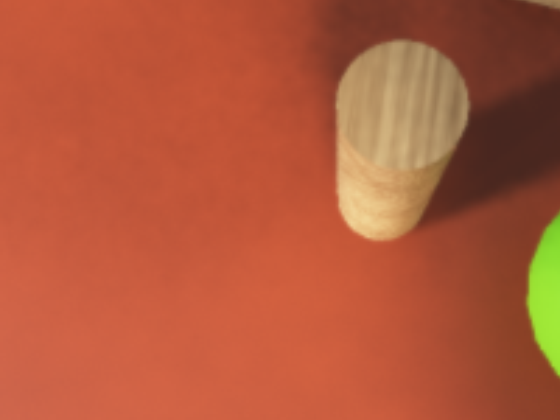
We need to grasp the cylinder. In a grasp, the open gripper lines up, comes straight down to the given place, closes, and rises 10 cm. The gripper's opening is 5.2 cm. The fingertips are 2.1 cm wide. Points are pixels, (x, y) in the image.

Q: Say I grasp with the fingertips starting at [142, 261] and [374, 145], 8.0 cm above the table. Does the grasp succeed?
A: No.
